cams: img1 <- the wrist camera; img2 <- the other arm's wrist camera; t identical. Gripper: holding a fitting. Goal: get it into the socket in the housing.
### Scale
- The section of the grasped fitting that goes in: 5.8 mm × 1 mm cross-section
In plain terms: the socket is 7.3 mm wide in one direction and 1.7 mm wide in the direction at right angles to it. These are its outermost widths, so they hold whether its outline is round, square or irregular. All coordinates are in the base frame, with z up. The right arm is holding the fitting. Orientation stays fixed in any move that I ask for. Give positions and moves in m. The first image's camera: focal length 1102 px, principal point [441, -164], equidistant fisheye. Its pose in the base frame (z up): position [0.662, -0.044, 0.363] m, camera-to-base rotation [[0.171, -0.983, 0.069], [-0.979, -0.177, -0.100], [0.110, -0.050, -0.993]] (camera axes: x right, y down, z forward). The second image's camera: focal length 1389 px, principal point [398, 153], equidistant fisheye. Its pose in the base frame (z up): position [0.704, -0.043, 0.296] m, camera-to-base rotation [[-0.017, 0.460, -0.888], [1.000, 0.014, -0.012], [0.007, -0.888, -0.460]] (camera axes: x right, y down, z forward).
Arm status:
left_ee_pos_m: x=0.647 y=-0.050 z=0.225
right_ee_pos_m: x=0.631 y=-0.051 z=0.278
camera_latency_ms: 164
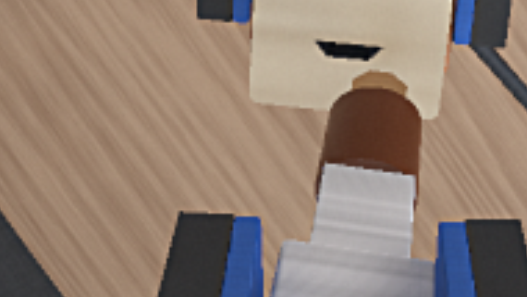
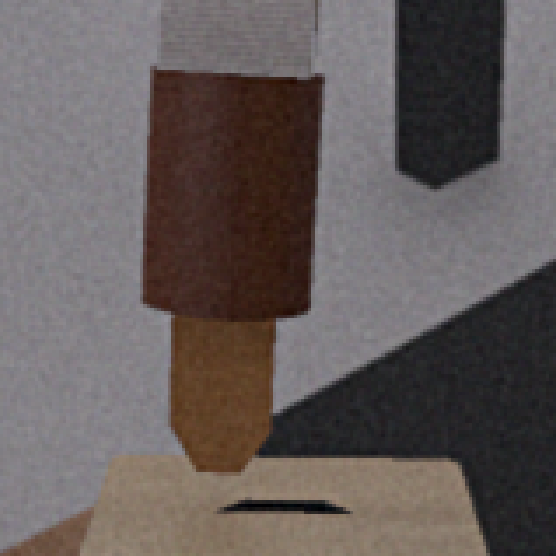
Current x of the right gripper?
0.631 m
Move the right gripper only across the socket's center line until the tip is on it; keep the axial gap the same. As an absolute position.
x=0.632 y=-0.047 z=0.278
